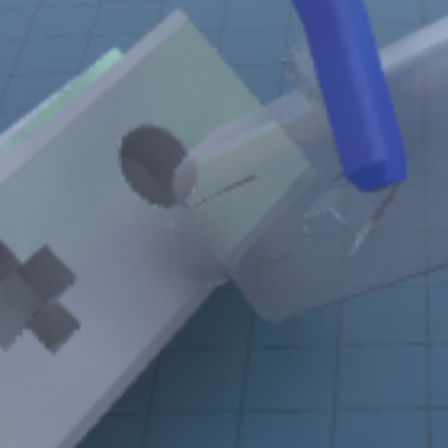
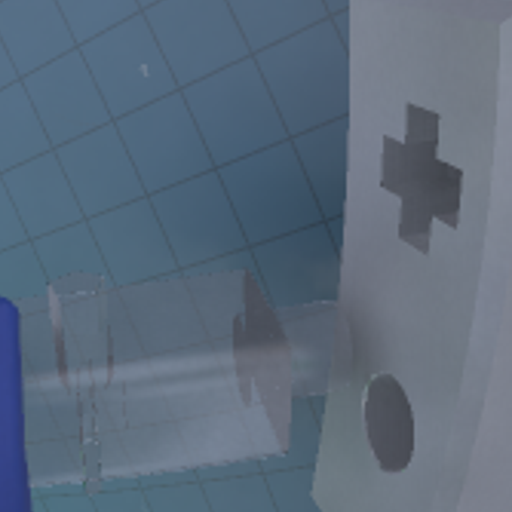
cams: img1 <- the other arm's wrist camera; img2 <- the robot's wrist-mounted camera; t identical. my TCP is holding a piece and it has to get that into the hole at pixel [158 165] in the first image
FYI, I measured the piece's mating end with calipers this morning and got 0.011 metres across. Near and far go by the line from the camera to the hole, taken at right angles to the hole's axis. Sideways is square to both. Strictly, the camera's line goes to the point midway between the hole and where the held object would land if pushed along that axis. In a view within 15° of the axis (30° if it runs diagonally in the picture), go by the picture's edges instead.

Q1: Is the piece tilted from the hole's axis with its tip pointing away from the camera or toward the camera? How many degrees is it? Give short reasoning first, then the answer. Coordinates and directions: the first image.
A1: Tip at [200, 245]
30 mm back along its center line: [372, 175]
If it were straight, that would be at [338, 152]
The difference has a component of 17.3 px away from the camera
At about 6.08 px/mm, that's 17.3 / 6.08 = 2.8 mm
Its back end leans asin(2.8 / 30) = 5° that way, so its tip points toward the camera
So: toward, 5°
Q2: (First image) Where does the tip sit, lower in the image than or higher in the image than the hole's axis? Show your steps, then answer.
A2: Tip at [200, 245], hole at [158, 165]
Gap along the axis ≈ 1.5 mm
Pushed straight in, it lands at [194, 249]
Its miss has a component of 88.4 px down in the image
Scale that way ≈ 7.75 px/mm
Offset = 88.4 / 7.75 = 11.4 mm
So: lower
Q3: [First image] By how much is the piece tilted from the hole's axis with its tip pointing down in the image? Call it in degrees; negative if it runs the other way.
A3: -9
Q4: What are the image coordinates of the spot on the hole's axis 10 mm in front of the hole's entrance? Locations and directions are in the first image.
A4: [198, 134]
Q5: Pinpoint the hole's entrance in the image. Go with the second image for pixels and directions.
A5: [386, 423]
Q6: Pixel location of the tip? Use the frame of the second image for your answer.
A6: [338, 344]
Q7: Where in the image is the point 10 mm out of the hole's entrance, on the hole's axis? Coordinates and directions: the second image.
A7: [310, 442]
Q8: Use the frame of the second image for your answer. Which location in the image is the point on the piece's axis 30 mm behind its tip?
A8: [94, 380]
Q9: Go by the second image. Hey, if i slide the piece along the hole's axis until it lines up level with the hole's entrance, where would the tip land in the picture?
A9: [349, 342]
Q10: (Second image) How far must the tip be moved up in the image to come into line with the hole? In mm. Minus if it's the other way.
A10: -10.4
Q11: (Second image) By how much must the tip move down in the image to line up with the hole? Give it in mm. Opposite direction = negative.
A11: 10.4
